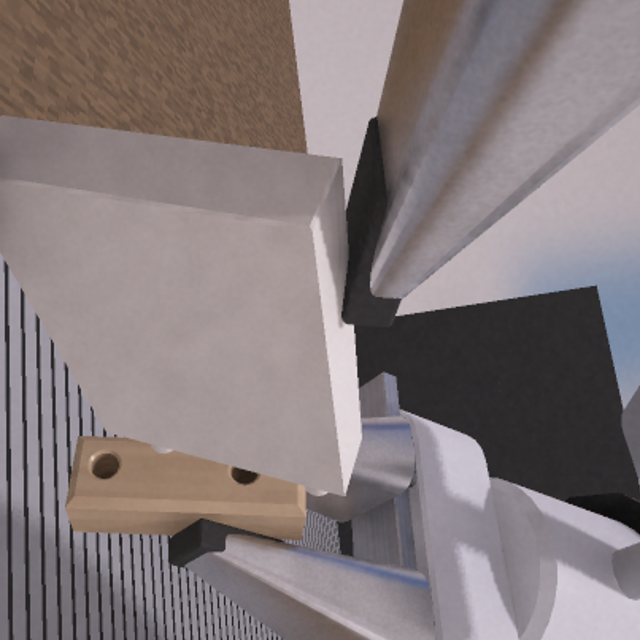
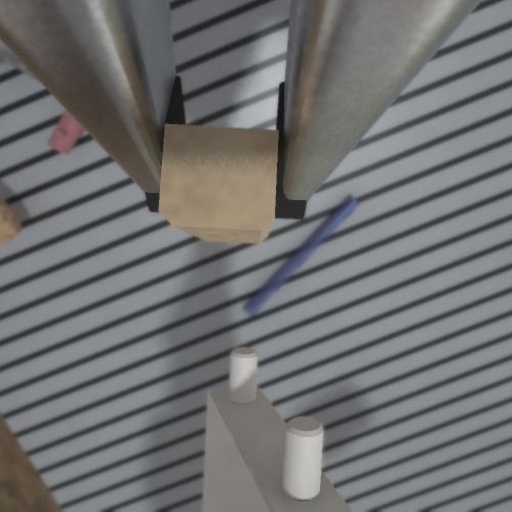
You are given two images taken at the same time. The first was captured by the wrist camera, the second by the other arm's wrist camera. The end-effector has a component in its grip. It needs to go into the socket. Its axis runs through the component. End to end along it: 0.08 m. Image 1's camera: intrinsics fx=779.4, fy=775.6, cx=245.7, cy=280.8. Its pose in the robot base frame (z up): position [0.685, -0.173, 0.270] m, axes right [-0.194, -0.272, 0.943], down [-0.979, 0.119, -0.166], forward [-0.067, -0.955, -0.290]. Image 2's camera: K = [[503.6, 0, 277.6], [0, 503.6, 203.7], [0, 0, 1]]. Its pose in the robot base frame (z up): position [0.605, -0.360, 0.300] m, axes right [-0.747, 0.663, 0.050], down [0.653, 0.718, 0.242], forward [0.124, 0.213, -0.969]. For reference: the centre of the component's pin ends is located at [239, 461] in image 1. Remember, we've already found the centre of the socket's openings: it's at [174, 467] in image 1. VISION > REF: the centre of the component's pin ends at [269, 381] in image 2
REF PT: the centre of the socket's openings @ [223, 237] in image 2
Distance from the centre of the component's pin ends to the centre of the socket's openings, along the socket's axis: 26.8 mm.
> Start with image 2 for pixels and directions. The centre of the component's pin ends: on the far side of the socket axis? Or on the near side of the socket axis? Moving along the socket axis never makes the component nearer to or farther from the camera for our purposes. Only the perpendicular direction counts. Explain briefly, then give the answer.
Image 2: tip at [269, 381], socket at [223, 237]
Image 1: tip at [239, 461], socket at [174, 467]
Let g be the gap along the axis, d the offset away from image 2's camera, and s the offset to the right in image 2
s ≈ 10.8 mm
In image 2 it looks 26.0 mm out along the axis: 1.0 g + 0.05 d = 26.0
In image 1 it looks 13.0 mm across the axis (right is positive): -0.98 d - 0.19 s = 13.0
Solving: g = 26.8 mm, d = -15.4 mm
So: Near side

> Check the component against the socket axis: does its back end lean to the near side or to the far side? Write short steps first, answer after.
If it were straight, the component would be seen about 102° from end-on
It's seen about 112° from end-on
Its back end leans 112 - 102 = 10° to the far side, so its tip points to the near side
So: Far side

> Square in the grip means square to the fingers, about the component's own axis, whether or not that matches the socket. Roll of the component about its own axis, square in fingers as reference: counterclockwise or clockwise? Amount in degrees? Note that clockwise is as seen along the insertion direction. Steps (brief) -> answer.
Across its tip, its midline runs from [254, 382] to [284, 379]
Square in the fingers, that would run from [254, 380] to [285, 381]
So it's rolled about 18° clockwise
So: 18° clockwise

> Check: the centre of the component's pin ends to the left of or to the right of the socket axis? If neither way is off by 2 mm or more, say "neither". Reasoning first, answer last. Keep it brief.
Tip at [269, 381], socket at [223, 237]
Gap along the axis ≈ 26.8 mm
Pushed straight in, it lands at [276, 236]
Its miss has a component of 52.4 px right
Scale that way ≈ 4.87 px/mm
Offset = 52.4 / 4.87 = 10.8 mm
So: Right

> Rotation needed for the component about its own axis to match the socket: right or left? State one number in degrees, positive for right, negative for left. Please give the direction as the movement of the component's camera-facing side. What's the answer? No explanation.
-18

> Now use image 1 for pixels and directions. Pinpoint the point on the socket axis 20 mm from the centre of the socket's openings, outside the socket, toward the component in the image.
[170, 426]

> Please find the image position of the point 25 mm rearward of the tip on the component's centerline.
[217, 397]

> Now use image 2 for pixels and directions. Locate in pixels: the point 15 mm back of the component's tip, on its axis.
[265, 459]

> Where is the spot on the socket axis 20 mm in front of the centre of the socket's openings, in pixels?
[218, 330]

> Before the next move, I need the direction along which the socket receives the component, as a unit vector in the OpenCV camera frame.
[0.05, -0.99, 0.12]

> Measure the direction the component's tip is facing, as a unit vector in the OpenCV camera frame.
[0.05, -1.00, -0.05]

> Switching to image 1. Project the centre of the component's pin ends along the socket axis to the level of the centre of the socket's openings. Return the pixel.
[236, 514]
